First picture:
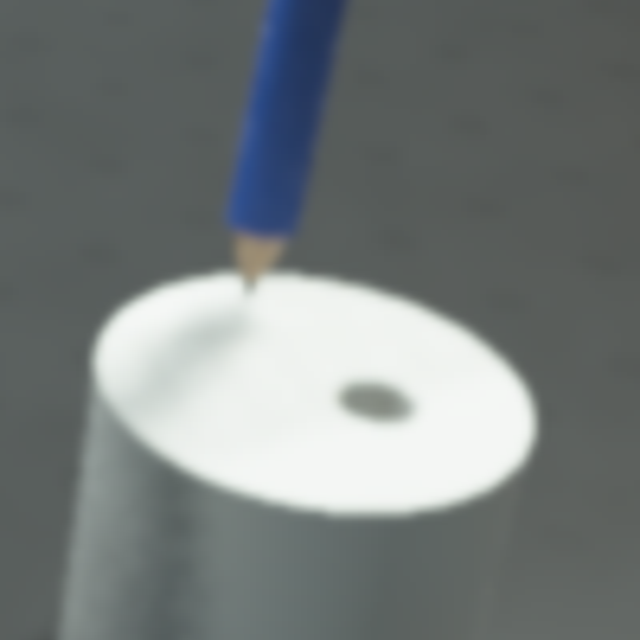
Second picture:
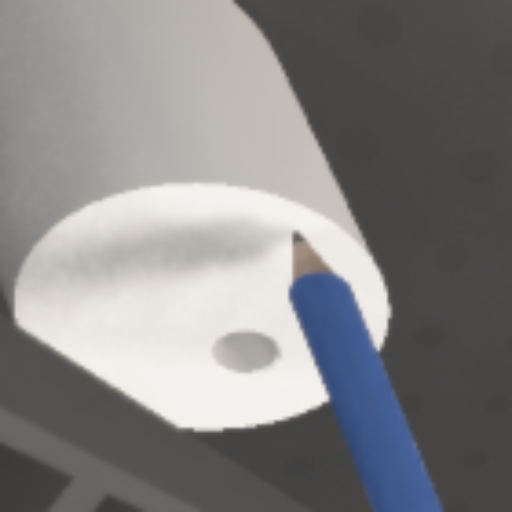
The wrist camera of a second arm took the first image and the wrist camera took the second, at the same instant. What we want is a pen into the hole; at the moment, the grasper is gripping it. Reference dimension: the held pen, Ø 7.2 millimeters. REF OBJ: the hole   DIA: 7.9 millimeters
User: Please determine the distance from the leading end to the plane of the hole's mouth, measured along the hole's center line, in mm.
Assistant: 0
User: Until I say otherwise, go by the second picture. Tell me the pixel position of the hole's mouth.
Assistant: (246, 354)
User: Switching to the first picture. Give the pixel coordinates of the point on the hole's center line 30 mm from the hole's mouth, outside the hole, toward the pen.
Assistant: (434, 122)
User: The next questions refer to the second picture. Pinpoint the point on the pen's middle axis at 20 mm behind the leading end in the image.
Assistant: (351, 370)
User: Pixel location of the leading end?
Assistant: (296, 232)
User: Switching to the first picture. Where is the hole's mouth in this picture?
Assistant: (377, 401)
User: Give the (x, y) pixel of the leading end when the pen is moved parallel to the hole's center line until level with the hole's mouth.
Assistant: (247, 296)
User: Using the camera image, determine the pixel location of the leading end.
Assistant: (247, 294)
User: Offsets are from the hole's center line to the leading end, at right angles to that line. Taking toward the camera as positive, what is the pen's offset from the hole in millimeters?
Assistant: -16 mm
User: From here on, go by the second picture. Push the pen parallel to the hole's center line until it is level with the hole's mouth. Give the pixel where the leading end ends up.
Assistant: (295, 231)
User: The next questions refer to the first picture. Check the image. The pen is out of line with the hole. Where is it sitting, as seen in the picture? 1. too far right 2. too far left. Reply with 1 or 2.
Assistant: 2
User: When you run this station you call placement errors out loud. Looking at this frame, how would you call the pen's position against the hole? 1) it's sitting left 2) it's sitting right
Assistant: 1
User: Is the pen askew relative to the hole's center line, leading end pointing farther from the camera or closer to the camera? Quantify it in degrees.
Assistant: 3.0° farther
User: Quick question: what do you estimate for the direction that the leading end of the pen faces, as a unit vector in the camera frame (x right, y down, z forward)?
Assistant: [-0.06, 0.84, 0.54]
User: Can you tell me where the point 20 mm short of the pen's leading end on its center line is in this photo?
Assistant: (282, 127)
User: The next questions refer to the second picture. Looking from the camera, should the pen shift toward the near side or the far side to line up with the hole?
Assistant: Far side
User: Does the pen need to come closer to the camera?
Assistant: No.
